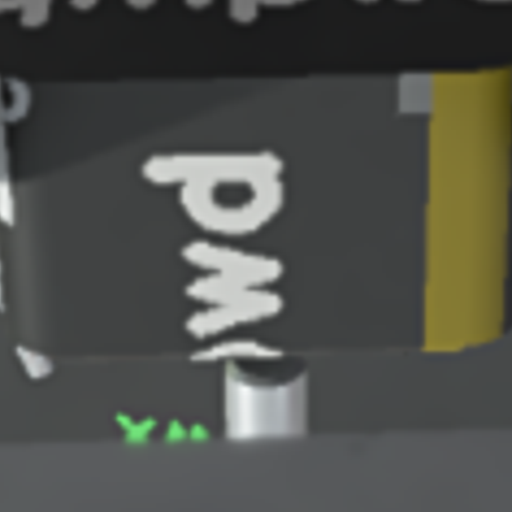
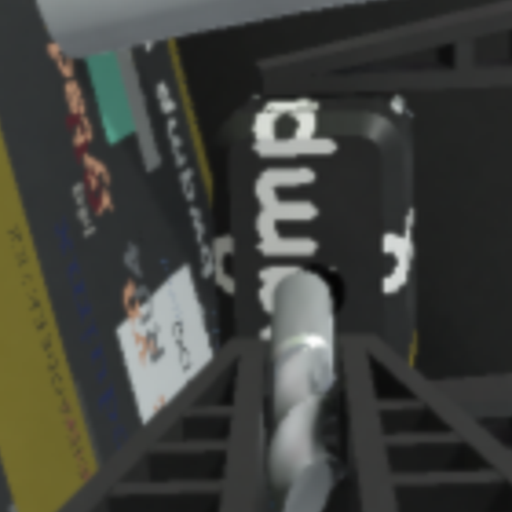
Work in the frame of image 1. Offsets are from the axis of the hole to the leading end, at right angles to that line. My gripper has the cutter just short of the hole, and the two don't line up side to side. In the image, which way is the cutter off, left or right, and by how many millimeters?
Left, 1.1 mm

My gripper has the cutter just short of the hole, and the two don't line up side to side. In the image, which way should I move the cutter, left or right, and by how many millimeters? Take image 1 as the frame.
Right, 1.1 mm

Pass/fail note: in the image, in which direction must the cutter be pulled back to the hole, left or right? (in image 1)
Right

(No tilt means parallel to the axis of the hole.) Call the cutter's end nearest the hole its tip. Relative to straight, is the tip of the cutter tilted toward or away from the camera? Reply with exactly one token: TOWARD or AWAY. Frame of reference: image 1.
AWAY

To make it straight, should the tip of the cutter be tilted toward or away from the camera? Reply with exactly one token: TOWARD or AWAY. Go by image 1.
TOWARD

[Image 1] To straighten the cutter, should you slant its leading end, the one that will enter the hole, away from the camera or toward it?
toward

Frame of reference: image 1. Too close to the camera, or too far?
Too far.

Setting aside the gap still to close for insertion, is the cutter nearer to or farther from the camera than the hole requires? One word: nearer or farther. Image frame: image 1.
farther
